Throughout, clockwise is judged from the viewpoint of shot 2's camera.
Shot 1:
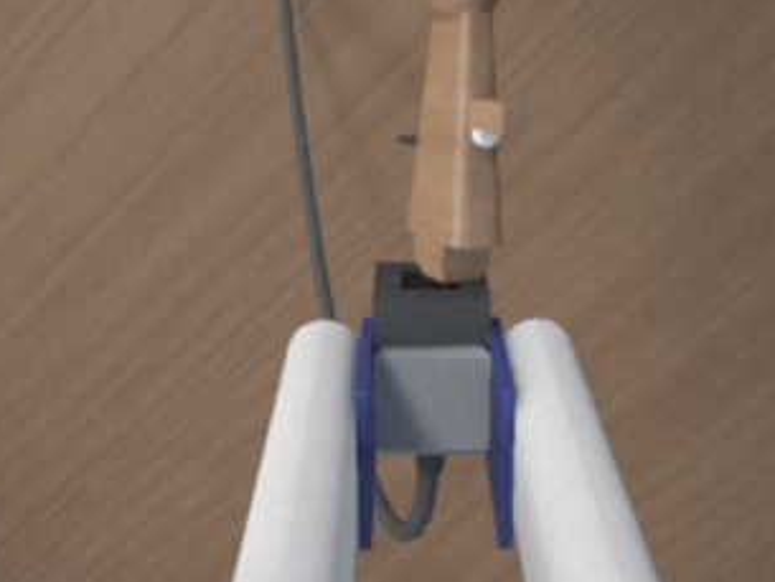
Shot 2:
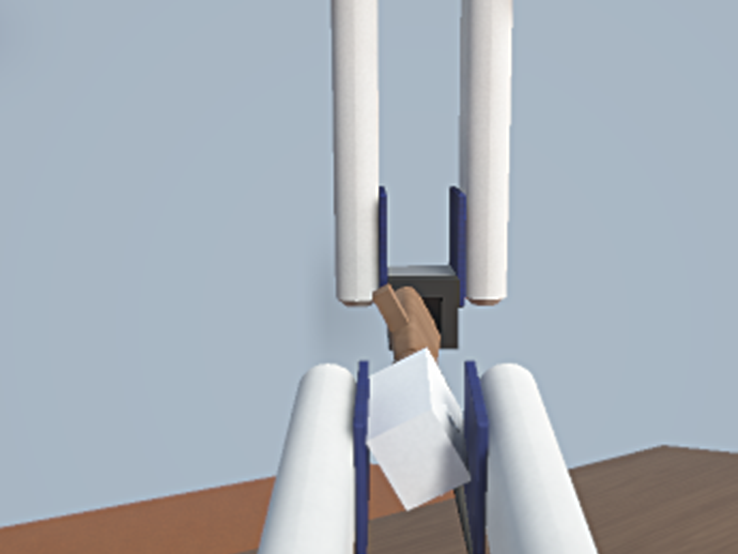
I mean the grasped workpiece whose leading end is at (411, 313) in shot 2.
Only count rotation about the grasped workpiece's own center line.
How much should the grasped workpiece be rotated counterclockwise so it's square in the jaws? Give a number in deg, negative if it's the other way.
-28
